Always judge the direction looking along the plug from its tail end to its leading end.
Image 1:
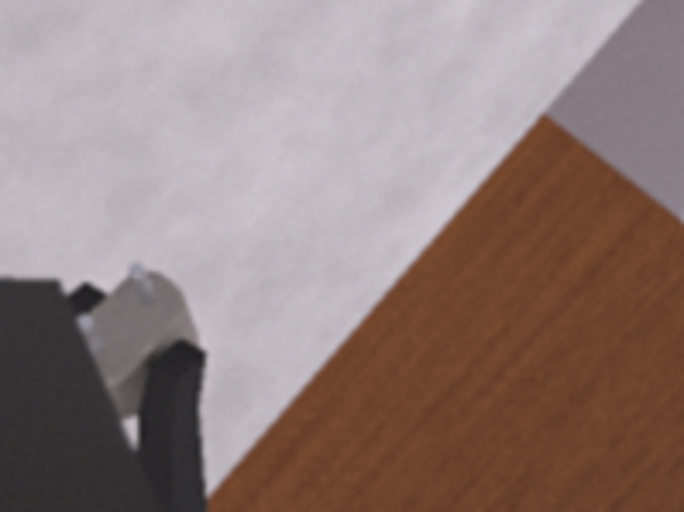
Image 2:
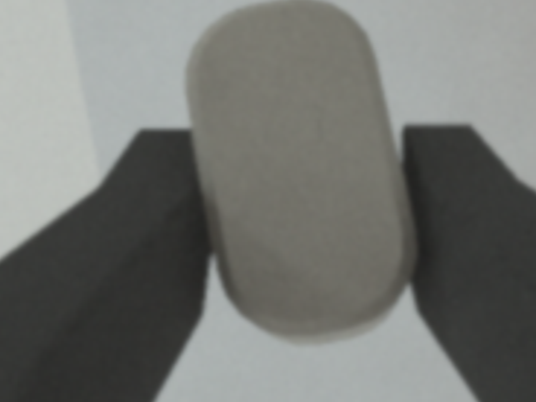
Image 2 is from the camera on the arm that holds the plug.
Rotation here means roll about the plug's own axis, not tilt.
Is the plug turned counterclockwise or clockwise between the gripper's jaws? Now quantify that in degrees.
10° counterclockwise
